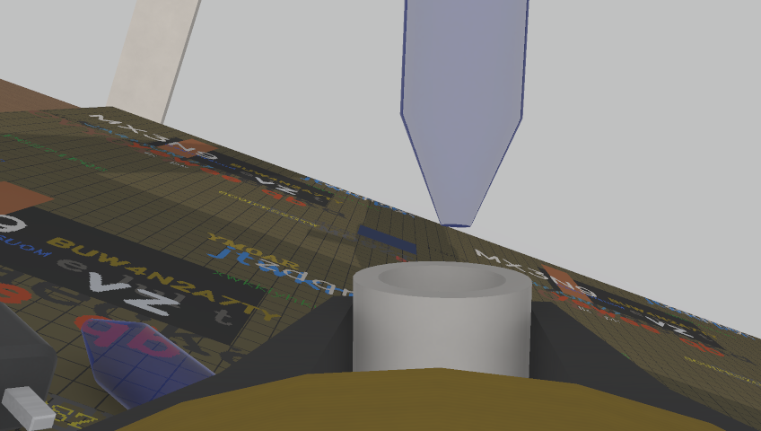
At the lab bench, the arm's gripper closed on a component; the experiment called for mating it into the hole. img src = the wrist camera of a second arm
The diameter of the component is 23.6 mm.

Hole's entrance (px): (441, 277)
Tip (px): (455, 225)
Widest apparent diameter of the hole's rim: 128 px
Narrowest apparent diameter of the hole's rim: 26 px
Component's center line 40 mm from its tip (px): (465, 17)
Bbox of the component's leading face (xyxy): [440, 224, 470, 227]
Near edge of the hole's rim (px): (440, 291)
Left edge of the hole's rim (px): (378, 275)
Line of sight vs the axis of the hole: 78.3°
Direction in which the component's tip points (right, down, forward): [-0.04, 0.99, 0.10]
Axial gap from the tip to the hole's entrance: 10.4 mm
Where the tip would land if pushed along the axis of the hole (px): (454, 278)
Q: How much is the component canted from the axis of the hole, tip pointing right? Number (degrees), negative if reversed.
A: -1.5
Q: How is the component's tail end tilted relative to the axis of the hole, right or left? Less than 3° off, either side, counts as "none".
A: none
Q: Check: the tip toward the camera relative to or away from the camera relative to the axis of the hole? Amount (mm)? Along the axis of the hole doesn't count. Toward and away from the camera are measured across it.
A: Toward, 0.1 mm
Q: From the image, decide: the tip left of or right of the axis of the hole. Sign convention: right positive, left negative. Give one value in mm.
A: +2.5
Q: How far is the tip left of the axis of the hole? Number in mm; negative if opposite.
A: -2.5
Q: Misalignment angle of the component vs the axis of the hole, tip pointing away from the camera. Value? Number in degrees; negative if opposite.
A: -1.9
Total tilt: 2.4°
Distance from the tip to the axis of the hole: 2.5 mm
